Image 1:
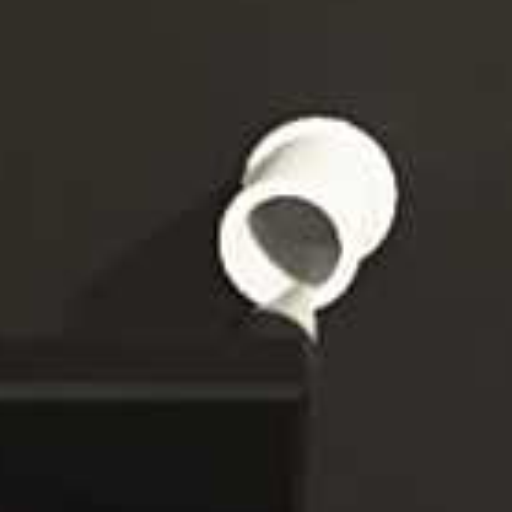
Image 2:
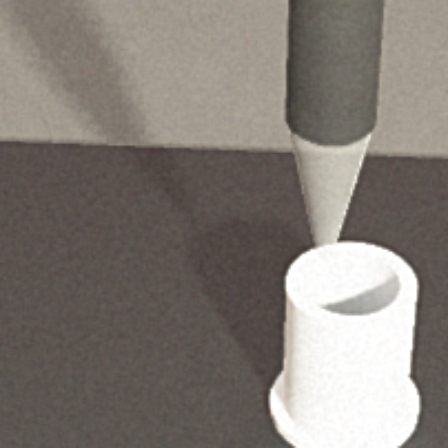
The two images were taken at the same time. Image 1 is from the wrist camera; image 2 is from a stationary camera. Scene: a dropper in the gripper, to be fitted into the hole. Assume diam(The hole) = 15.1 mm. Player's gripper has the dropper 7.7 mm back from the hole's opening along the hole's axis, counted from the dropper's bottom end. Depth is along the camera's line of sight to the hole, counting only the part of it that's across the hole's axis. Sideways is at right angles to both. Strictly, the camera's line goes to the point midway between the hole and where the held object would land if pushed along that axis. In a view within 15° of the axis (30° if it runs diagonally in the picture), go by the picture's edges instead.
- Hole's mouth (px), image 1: (289, 245)
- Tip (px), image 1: (303, 290)
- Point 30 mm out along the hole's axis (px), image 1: (244, 322)
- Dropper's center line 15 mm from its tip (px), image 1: (282, 330)
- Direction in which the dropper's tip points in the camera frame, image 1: [0.24, -0.33, 0.91]
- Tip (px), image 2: (324, 253)
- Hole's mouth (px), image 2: (351, 284)
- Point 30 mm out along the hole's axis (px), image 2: (361, 121)
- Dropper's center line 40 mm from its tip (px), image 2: (335, 21)
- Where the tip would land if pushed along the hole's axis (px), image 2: (322, 292)
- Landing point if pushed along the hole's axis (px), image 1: (312, 271)
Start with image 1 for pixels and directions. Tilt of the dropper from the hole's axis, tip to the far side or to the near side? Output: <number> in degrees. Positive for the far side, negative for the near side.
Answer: 0
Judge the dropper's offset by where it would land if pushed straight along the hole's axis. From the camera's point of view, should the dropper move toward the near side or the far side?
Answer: Toward the near side.
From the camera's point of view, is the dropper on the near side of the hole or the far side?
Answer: The far side.
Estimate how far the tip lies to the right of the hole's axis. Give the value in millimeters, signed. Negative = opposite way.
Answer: 4.7
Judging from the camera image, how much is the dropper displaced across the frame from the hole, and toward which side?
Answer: 4.7 mm toward the right
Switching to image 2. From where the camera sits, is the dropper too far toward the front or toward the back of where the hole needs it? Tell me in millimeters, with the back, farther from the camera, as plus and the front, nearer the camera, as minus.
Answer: -2.4 mm
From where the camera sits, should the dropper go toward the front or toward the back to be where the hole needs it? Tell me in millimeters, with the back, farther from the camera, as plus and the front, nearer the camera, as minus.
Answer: +2.4 mm
